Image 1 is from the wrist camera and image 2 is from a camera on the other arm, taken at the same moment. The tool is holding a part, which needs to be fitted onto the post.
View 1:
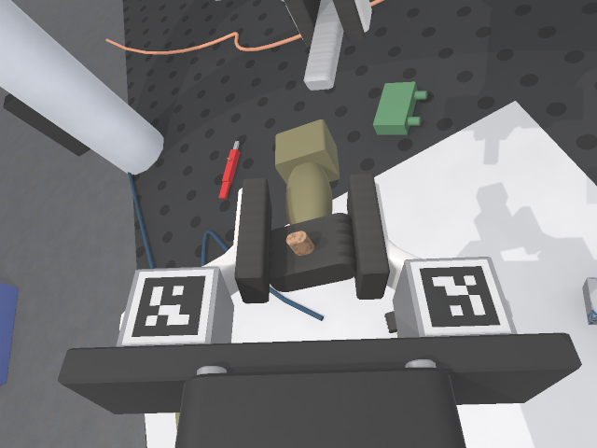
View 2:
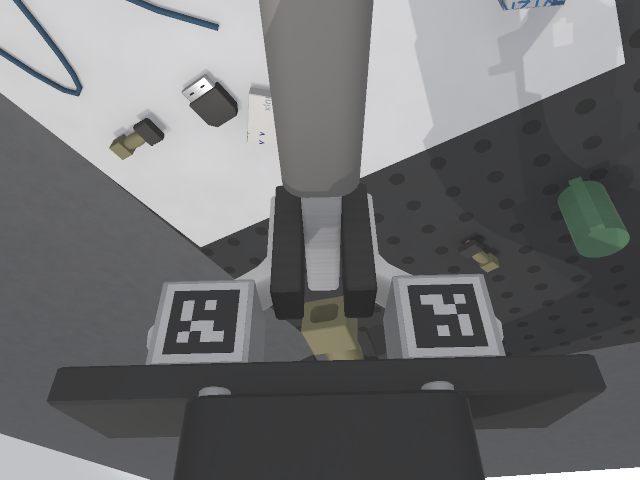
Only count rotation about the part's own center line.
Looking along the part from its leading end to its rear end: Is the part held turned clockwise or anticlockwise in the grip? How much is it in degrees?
Clockwise, 20 degrees
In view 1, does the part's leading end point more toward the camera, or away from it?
Away
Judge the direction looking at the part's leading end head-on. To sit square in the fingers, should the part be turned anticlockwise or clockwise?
Anticlockwise
